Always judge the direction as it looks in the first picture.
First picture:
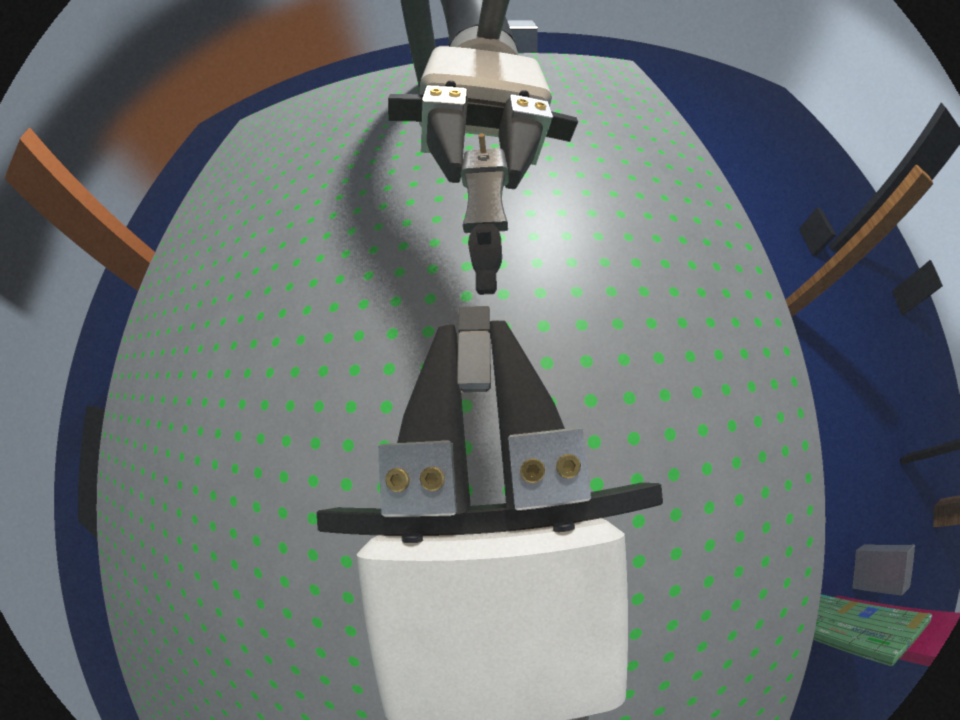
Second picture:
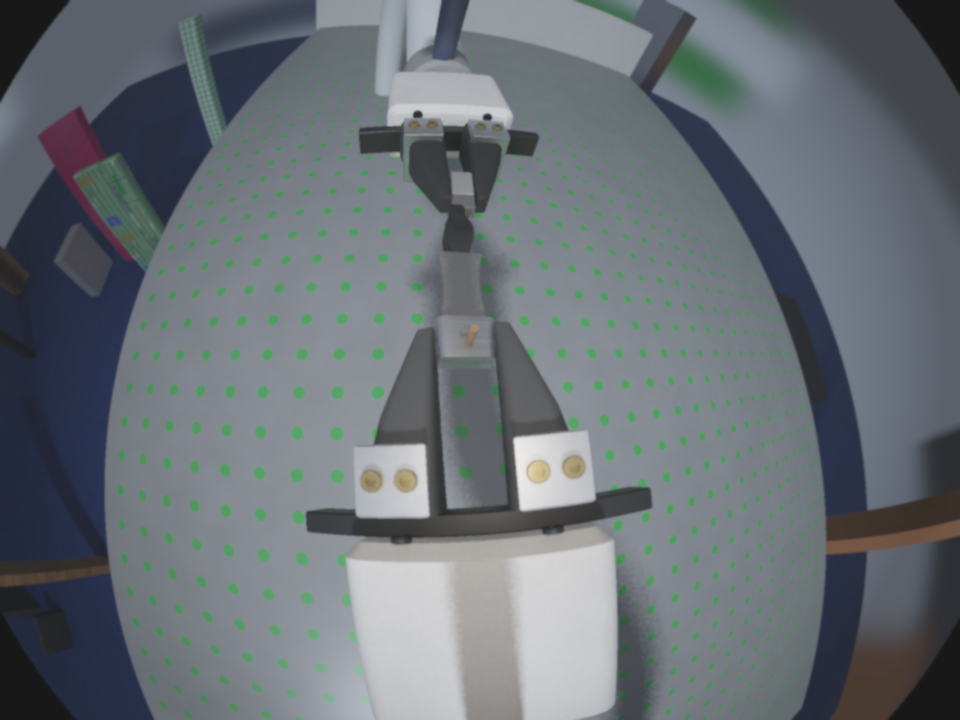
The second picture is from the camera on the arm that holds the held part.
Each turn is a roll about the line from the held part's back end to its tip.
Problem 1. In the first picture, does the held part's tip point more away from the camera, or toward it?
toward
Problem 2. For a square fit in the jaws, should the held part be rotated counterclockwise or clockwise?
clockwise
